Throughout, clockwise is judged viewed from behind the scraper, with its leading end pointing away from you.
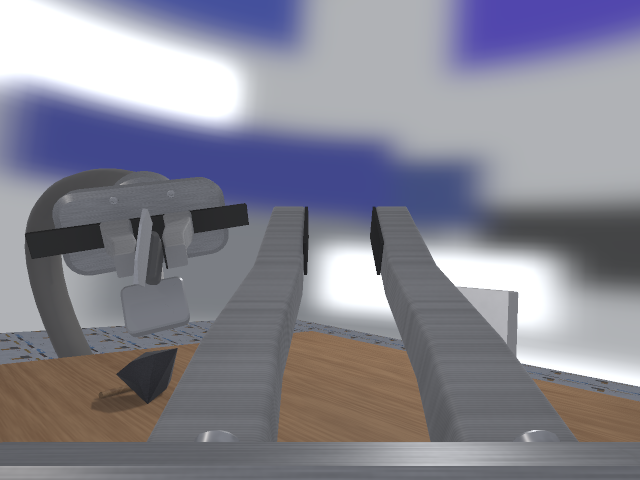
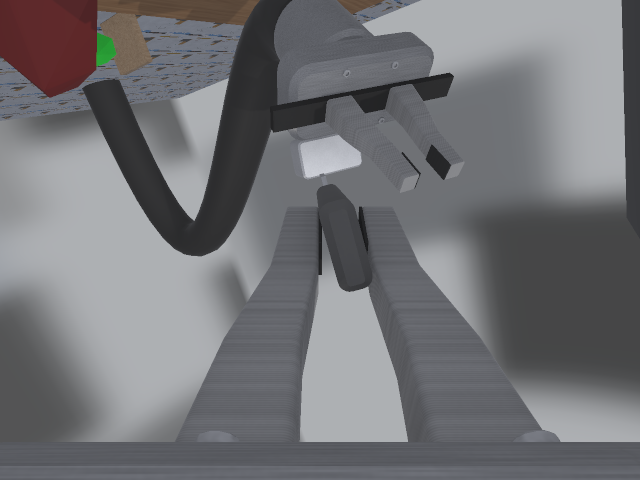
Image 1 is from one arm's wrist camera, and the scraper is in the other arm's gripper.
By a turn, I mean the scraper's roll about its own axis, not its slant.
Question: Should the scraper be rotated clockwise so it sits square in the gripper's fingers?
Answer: Yes
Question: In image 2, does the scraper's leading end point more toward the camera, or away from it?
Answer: Away
